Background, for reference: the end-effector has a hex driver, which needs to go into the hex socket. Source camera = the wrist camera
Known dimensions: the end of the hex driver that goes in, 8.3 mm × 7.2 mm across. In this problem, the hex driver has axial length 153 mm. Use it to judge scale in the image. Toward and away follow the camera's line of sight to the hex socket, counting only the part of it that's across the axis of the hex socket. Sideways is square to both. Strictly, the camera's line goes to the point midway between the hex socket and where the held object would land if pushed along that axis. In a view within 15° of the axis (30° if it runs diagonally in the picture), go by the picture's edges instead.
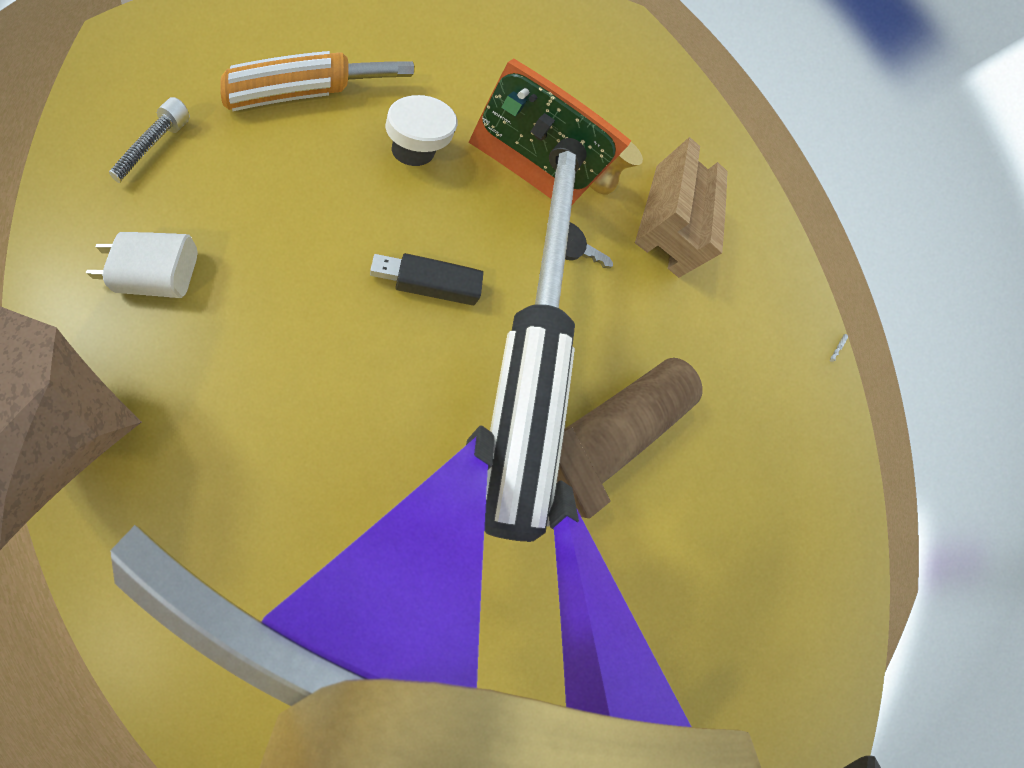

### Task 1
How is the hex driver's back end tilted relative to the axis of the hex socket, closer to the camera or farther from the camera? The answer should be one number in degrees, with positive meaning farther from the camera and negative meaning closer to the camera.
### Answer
1.0
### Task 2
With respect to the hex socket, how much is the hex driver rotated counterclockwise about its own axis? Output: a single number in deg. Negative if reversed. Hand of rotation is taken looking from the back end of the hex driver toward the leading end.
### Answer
-1.6
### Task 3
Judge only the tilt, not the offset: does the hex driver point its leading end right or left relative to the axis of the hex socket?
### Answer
left
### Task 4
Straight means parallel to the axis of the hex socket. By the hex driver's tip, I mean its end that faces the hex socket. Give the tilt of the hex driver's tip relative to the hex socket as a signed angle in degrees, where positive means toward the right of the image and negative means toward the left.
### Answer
-19.1°
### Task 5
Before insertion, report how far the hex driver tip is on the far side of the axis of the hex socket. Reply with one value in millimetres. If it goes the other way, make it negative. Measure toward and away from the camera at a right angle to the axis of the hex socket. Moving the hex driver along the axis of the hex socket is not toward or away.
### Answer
-9
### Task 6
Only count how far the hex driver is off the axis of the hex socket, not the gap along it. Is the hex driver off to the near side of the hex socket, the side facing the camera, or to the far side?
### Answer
near
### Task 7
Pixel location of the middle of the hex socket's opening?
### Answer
[563, 161]
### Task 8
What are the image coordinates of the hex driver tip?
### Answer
[567, 156]
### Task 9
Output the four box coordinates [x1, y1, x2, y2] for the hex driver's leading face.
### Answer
[560, 151, 574, 162]
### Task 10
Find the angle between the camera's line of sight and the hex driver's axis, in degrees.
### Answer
42.1
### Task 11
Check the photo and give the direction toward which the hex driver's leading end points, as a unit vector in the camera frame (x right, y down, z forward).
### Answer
[0.16, -0.95, 0.28]
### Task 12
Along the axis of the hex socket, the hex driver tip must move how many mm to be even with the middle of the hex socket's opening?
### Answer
7 mm
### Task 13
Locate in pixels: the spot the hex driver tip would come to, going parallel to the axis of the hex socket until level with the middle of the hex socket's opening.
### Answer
[572, 150]
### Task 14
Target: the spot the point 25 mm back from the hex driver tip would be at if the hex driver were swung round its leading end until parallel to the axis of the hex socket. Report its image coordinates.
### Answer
[545, 185]
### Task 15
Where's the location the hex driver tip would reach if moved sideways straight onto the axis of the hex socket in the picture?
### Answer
[558, 168]
